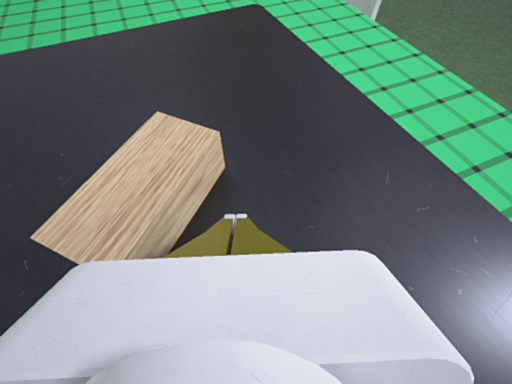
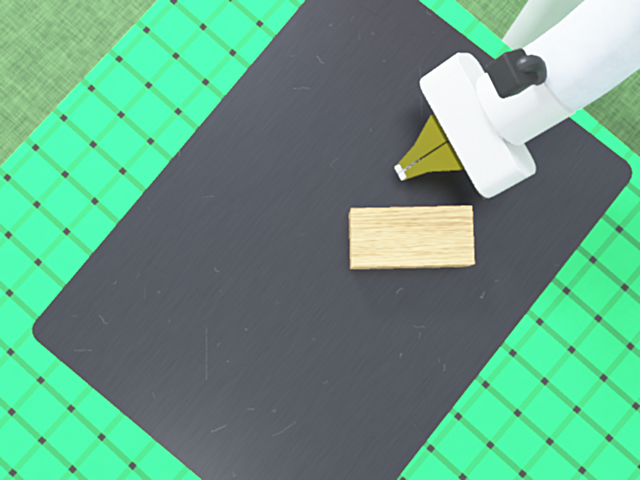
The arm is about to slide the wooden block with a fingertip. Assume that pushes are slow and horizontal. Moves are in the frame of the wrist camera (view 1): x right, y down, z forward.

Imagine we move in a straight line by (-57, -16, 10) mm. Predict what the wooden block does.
It slides along with almost no turn.

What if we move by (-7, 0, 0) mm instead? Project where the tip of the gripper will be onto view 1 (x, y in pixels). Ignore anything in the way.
(226, 225)
